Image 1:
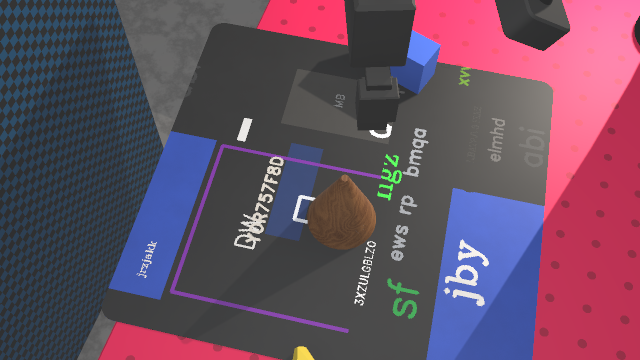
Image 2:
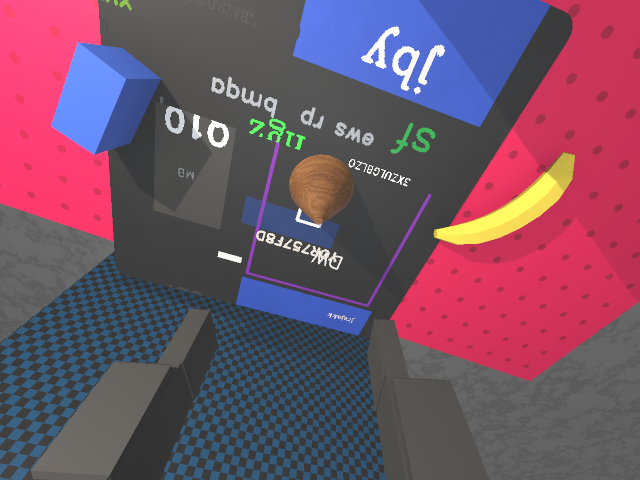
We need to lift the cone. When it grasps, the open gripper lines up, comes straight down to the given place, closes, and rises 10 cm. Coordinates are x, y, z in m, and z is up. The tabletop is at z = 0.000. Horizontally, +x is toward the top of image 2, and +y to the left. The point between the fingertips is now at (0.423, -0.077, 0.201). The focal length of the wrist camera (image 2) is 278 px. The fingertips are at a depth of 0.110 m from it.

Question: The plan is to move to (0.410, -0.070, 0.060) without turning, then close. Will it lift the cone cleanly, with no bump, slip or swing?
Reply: Yes.

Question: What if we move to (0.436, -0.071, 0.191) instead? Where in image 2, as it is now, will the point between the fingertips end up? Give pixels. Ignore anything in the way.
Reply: (279, 290)
